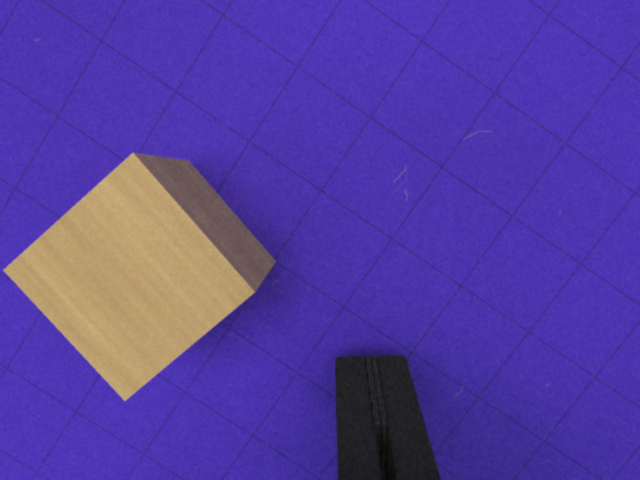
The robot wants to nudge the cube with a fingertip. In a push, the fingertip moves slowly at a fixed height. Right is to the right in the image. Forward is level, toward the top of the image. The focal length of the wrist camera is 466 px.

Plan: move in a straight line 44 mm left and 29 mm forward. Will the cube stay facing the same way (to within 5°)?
Yes.

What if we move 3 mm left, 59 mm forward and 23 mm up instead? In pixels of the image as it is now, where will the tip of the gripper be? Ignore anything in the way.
(371, 181)
